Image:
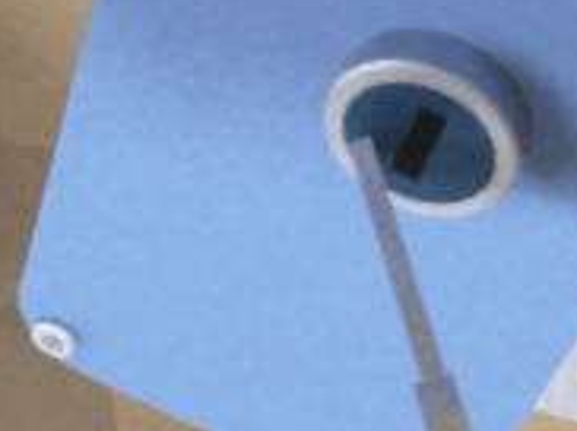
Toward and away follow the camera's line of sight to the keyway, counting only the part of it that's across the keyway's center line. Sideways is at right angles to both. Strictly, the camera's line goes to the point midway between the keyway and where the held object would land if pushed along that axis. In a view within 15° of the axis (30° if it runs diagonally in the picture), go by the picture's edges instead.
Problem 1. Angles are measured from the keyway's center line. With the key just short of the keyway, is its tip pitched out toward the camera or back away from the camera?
Back away from the camera
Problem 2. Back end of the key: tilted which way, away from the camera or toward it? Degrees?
Toward the camera, 16°
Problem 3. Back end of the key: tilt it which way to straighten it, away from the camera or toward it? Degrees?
Away from the camera, 16°
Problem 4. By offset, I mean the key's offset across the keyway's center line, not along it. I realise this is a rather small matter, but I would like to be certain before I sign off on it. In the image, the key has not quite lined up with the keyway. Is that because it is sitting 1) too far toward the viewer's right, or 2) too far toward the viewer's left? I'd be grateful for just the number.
2
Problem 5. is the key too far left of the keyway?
yes
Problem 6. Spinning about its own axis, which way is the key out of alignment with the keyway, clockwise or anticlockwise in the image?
It's out anticlockwise.
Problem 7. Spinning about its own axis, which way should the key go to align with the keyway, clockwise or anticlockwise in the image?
It should go clockwise.
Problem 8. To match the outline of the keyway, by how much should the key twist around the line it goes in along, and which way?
Clockwise, 32°.
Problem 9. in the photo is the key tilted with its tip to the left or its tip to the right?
left
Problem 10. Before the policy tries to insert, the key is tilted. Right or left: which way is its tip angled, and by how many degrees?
Left, 27 degrees
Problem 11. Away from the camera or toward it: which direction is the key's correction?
Toward the camera.
